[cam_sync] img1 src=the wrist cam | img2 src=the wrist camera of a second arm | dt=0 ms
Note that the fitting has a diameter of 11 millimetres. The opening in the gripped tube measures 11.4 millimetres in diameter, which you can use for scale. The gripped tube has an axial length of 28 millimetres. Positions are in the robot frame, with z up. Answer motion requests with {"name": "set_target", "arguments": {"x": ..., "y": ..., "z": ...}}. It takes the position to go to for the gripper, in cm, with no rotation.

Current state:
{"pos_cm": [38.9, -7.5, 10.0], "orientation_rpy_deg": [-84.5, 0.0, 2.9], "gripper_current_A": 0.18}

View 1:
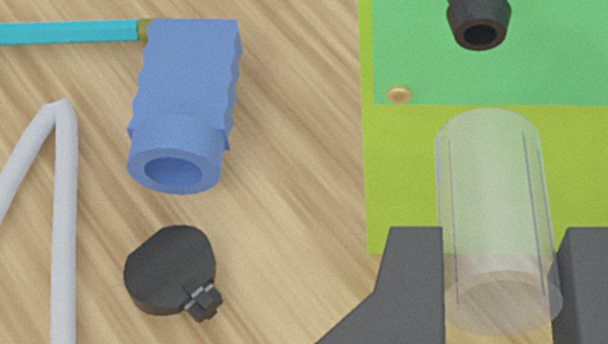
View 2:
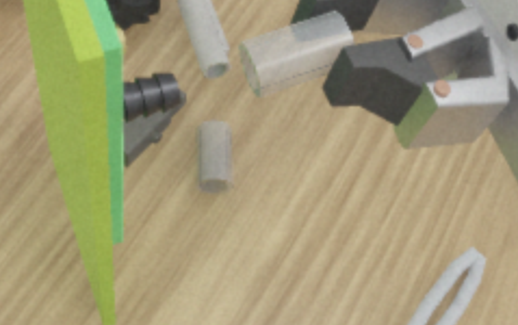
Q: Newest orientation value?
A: [-84.5, 0.0, 2.9]
